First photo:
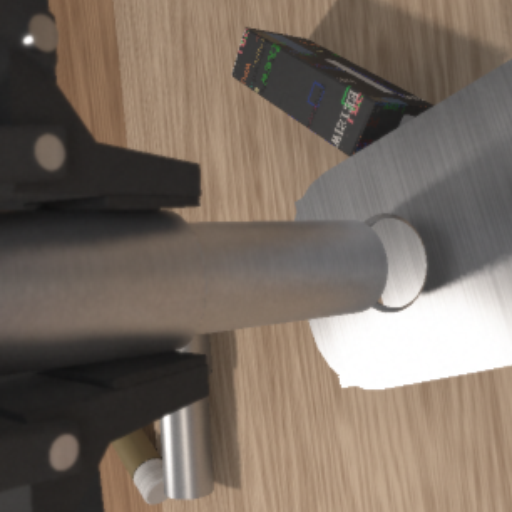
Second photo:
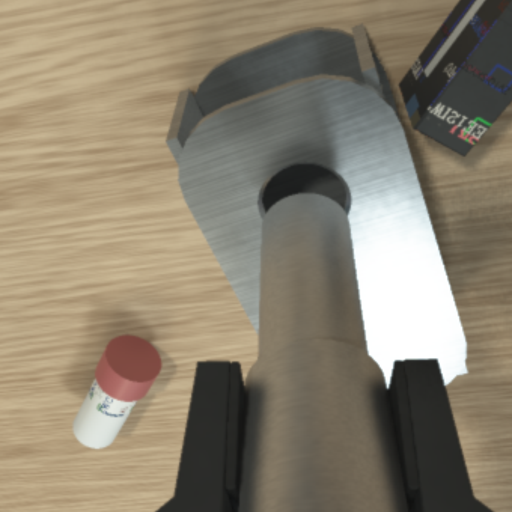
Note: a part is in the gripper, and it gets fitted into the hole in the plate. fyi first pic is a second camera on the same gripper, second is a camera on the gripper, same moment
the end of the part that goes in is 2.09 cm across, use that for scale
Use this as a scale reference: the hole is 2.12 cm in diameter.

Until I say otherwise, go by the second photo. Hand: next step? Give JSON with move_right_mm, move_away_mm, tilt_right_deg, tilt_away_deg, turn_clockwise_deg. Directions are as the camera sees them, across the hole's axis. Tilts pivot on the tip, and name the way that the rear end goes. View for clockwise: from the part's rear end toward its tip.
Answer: {"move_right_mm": 0.0, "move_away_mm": -0.1, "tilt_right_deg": 0, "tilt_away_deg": -1, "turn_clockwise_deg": 0}
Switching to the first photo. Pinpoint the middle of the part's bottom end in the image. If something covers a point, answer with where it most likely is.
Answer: [350, 266]
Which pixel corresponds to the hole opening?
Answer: [385, 263]
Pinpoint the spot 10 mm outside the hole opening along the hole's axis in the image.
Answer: [355, 265]
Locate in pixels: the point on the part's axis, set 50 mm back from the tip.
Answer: [157, 280]
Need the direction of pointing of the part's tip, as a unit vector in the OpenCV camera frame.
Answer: [0.82, -0.04, 0.57]
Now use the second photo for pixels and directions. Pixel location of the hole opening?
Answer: [304, 203]
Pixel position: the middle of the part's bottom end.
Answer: [305, 230]
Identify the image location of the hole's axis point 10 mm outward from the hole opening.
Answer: [305, 226]
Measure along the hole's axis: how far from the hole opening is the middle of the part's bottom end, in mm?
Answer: 11.6 mm
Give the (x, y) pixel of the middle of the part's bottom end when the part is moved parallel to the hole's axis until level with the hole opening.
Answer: [304, 203]
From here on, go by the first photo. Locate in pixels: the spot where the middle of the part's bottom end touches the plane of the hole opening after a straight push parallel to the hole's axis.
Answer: [385, 263]
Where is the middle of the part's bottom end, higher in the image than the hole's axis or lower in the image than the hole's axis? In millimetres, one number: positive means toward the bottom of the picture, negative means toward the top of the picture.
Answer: 0.1
